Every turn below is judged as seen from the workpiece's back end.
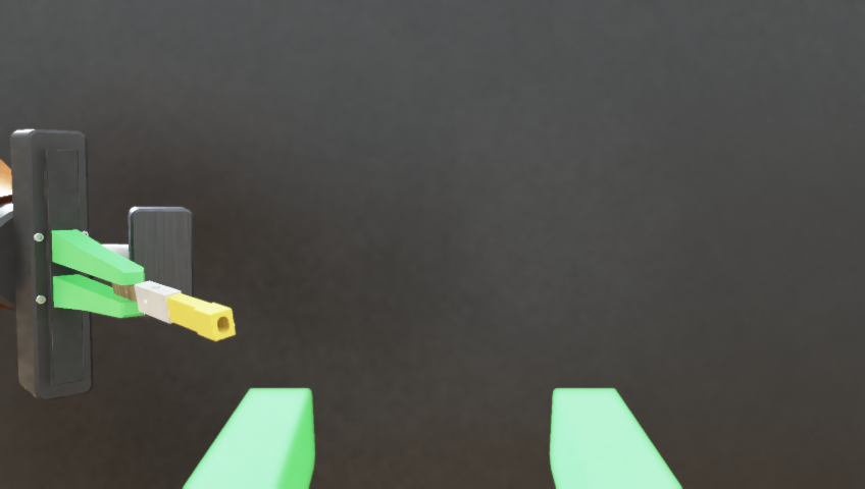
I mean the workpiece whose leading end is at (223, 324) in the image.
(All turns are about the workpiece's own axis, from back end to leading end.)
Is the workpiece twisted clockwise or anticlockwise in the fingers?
Clockwise

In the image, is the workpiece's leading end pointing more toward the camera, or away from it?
Toward
